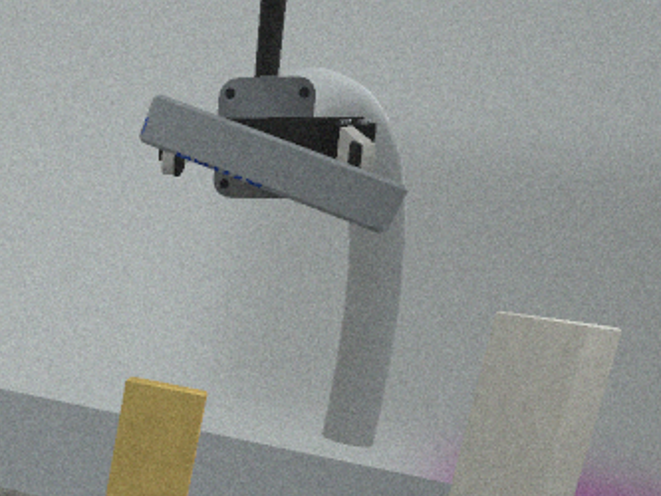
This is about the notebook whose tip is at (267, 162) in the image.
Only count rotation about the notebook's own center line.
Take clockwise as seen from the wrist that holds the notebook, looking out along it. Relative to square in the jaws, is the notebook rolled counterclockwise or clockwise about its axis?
counterclockwise
